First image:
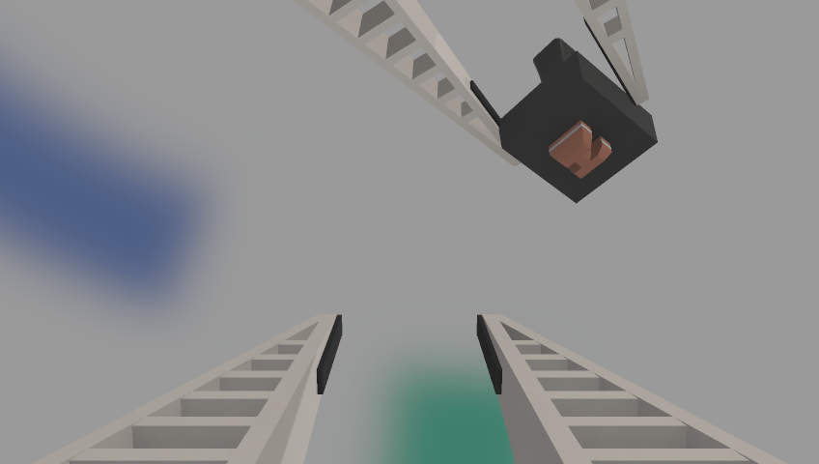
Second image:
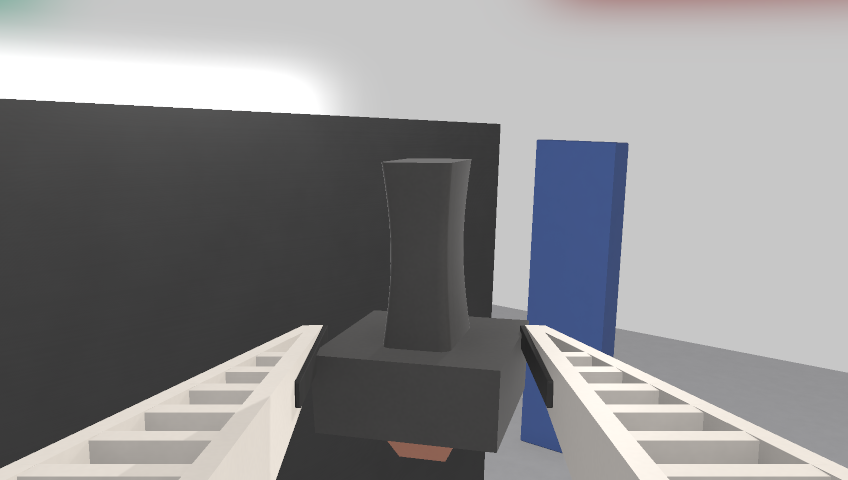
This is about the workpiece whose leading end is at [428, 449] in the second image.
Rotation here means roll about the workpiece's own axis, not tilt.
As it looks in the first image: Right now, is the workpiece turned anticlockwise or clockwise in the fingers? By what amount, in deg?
15° anticlockwise

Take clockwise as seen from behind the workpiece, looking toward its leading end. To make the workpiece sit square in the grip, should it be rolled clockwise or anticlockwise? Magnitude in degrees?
15° anticlockwise

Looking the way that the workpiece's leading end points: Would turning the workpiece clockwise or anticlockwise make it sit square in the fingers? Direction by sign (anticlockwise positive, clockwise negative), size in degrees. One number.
+15

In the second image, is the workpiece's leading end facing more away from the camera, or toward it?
Away

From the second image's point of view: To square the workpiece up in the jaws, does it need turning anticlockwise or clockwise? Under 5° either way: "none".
Anticlockwise
